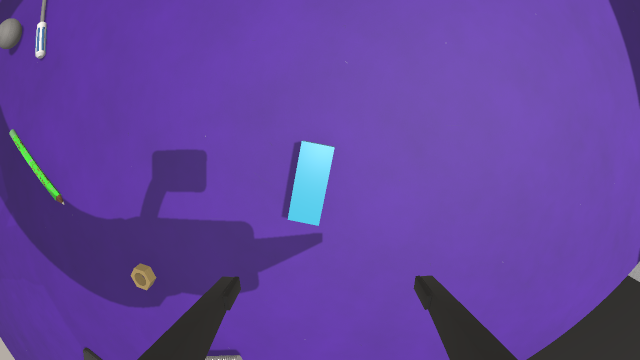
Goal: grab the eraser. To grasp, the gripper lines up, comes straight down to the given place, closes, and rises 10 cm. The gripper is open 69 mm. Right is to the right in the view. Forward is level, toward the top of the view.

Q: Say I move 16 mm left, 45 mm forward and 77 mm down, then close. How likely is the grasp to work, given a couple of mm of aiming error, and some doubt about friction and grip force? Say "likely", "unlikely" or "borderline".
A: likely

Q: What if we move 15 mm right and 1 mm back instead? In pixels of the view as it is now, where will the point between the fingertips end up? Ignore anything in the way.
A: [366, 287]

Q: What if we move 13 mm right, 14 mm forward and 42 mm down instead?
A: [353, 218]
